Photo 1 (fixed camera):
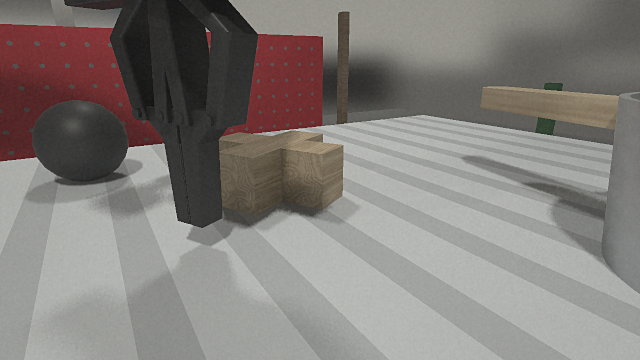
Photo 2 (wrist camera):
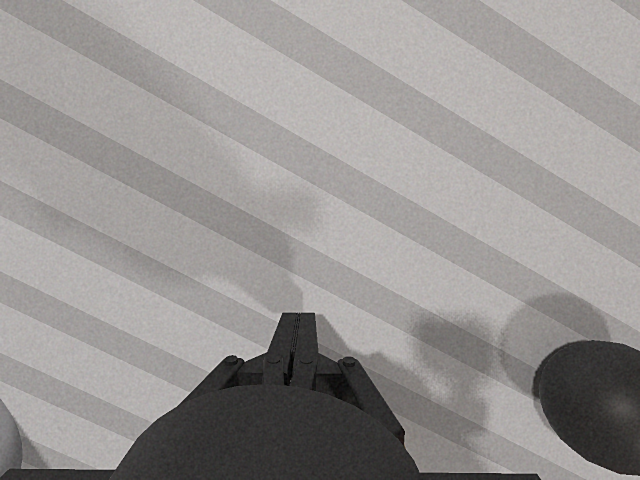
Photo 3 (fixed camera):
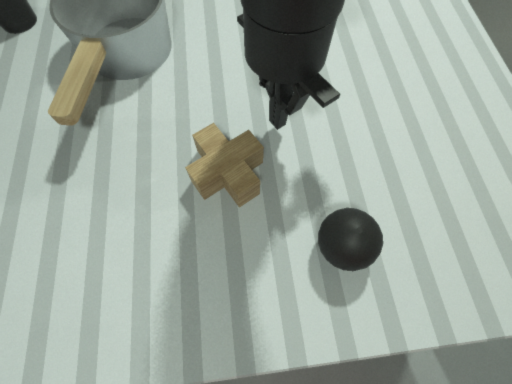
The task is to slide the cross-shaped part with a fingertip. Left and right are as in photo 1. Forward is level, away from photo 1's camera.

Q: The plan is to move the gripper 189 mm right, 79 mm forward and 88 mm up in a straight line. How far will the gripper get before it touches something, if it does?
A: All the way
